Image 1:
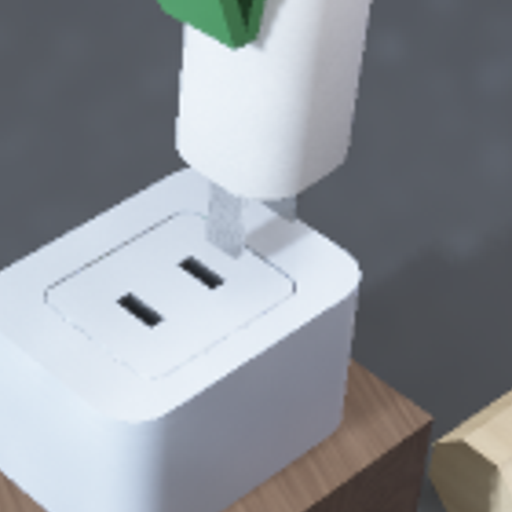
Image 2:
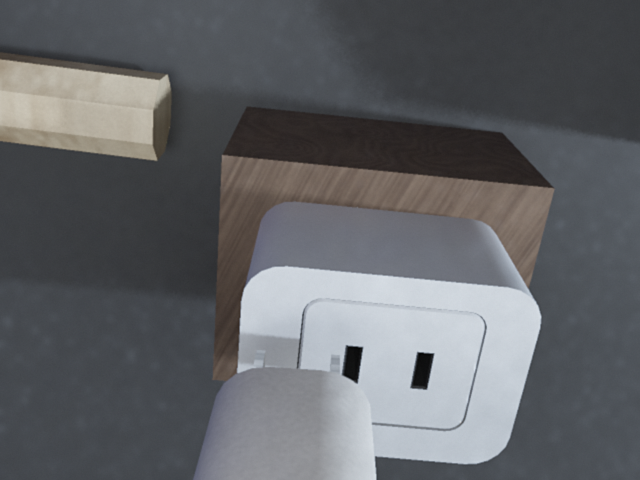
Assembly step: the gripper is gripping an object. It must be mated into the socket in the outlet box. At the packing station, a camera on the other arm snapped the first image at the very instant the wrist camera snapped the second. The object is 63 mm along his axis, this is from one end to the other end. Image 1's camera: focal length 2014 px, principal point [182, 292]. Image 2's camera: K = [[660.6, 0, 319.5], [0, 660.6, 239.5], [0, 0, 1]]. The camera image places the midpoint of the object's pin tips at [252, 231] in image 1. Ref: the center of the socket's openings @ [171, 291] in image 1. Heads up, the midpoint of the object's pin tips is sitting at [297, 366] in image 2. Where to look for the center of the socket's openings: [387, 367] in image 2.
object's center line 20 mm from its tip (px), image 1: [263, 129]
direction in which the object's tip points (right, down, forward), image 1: [-0.06, 0.73, 0.68]
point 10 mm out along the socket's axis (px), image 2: [392, 403]
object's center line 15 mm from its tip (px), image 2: [292, 422]
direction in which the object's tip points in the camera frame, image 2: [0.02, -0.38, 0.92]
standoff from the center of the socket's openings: 3.5 mm
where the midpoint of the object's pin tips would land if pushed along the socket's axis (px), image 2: [298, 355]
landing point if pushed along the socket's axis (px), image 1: [250, 248]
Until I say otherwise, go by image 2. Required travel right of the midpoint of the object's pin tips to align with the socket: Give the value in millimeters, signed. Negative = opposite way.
15.8
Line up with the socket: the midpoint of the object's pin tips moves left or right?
right
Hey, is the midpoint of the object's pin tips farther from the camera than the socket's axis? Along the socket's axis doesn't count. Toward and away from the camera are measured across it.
no
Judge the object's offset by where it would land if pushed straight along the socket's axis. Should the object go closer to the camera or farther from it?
Farther
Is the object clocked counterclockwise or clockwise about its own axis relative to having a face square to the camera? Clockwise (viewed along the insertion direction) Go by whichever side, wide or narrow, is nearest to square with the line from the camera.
counterclockwise
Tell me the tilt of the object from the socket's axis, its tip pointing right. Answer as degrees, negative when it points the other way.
0
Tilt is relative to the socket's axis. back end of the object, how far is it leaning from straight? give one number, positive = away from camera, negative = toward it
-2°
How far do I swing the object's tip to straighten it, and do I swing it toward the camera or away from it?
2°, toward the camera
